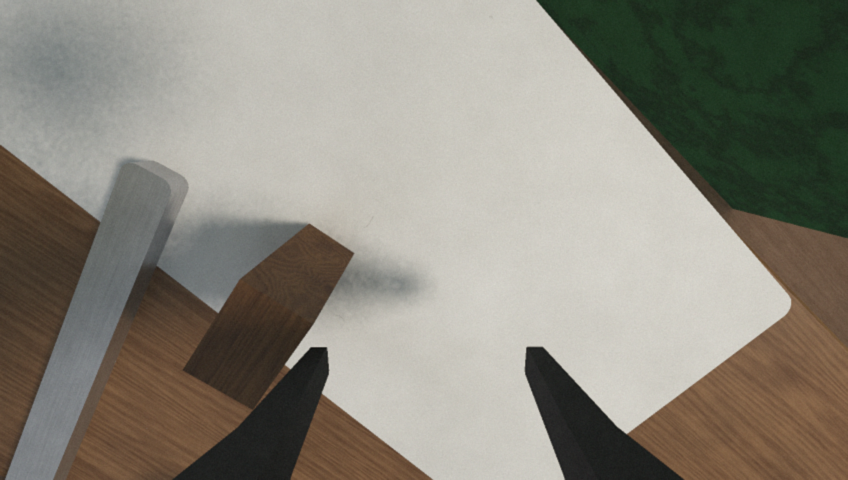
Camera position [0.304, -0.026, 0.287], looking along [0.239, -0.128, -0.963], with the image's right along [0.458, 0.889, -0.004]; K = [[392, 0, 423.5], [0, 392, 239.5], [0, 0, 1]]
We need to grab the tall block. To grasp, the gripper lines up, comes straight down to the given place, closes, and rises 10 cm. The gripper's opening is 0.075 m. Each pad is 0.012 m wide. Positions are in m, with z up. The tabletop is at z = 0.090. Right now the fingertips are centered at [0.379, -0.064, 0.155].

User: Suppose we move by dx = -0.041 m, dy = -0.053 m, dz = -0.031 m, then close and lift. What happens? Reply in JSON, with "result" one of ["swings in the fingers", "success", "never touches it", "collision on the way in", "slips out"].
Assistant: {"result": "success"}

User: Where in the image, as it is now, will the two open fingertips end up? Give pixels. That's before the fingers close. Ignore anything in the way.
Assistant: [197, 296] and [363, 296]

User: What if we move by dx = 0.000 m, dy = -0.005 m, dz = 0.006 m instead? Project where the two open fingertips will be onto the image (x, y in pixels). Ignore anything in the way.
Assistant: [312, 373] and [516, 373]

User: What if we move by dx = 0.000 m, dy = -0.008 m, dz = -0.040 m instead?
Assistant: [334, 318] and [489, 318]
